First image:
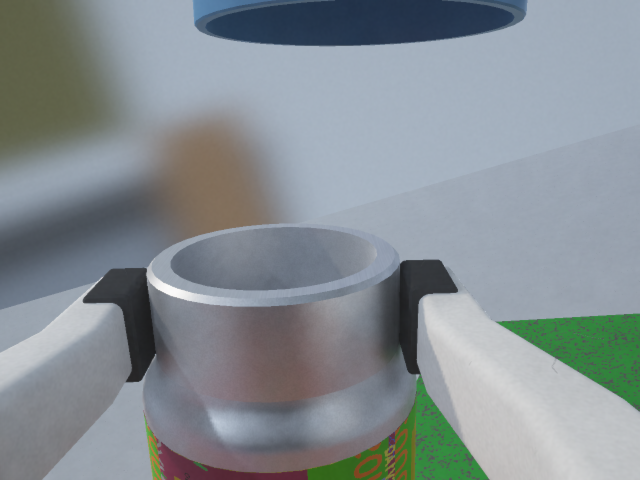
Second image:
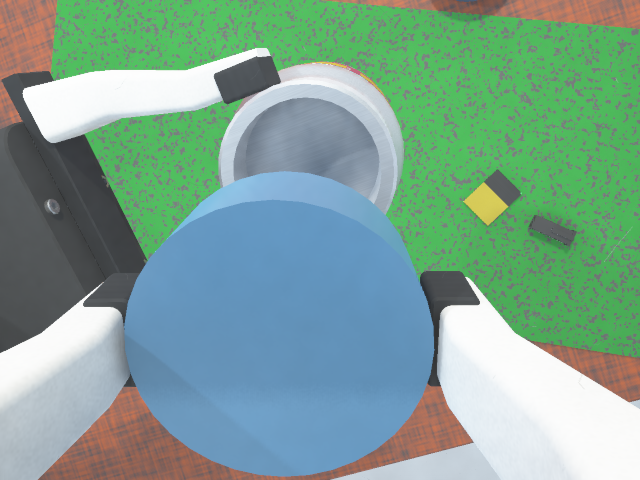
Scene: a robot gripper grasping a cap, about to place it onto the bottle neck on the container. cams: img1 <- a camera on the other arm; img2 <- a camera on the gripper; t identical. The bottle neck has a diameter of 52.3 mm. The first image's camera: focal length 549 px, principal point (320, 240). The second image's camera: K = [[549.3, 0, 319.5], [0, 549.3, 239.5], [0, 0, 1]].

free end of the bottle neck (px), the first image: (274, 253)
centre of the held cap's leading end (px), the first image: (356, 28)
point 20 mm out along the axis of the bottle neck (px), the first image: (269, 158)
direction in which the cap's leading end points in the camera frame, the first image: [0.02, 0.97, 0.23]
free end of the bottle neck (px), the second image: (306, 174)
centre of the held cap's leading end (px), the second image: (288, 294)
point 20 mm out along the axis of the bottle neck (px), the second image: (299, 190)
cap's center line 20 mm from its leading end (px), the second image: (281, 337)
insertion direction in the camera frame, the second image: [0.07, -0.32, 0.95]
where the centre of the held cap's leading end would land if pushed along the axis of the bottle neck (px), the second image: (306, 235)
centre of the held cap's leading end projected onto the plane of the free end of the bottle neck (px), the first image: (359, 260)
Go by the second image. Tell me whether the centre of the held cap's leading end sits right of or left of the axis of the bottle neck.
right
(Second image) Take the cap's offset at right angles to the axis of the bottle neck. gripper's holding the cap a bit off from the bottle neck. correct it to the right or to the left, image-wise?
to the left
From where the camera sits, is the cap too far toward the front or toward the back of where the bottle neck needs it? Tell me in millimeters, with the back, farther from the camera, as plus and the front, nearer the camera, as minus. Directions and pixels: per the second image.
+17 mm
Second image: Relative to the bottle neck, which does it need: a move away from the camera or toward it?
toward
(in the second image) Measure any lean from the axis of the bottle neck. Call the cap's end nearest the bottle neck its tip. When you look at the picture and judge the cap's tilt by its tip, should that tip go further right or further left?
The tip should go further right.
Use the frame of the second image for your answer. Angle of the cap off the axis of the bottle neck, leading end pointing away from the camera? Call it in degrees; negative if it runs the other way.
1.4
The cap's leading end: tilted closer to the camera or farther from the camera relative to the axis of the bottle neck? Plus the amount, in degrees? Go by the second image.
farther, 1.4°
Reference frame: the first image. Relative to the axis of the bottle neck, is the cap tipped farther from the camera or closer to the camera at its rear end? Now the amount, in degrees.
farther, 2.8°
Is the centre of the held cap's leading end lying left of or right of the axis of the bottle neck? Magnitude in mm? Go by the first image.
right, 17 mm
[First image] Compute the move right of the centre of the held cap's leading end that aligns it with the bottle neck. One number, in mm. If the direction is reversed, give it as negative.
-17
